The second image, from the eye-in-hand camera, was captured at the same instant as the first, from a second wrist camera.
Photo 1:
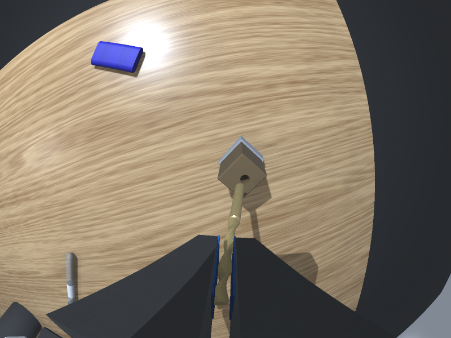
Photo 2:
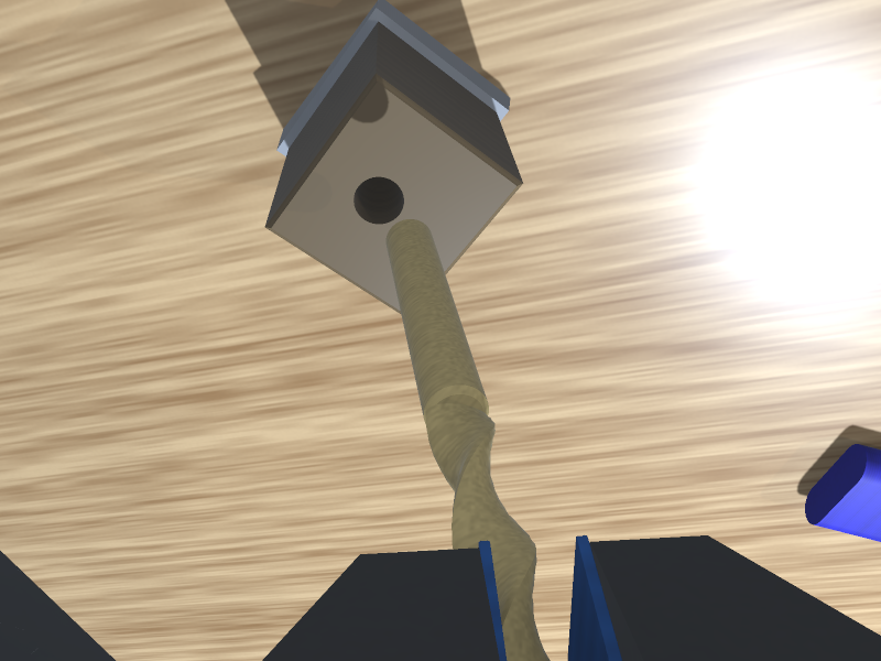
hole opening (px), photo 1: [244, 179]
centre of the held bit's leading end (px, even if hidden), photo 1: [240, 186]
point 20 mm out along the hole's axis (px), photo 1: [246, 194]
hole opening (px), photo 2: [378, 200]
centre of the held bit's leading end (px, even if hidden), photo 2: [408, 238]
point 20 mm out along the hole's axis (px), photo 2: [377, 274]
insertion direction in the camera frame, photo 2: [-0.05, -0.50, 0.87]
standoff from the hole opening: 11.3 mm
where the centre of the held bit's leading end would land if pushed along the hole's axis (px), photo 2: [406, 200]
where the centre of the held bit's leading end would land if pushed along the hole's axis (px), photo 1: [239, 178]

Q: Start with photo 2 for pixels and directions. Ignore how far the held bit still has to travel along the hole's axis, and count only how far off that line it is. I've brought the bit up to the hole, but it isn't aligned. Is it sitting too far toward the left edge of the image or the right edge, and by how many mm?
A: The right edge, 3.4 mm

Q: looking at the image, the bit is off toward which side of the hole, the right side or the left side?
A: the right side

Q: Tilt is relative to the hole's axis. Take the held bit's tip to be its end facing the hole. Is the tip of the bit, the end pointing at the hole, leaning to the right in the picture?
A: No

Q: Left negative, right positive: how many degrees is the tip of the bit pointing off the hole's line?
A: -5°

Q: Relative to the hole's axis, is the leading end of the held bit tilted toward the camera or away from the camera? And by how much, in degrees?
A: 0 degrees

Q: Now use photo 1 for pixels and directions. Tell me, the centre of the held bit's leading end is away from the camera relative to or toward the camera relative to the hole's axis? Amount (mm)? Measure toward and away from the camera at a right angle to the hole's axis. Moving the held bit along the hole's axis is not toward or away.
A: toward, 0.6 mm

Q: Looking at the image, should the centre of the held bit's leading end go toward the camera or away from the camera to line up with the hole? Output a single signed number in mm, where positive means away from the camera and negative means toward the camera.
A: +0.6
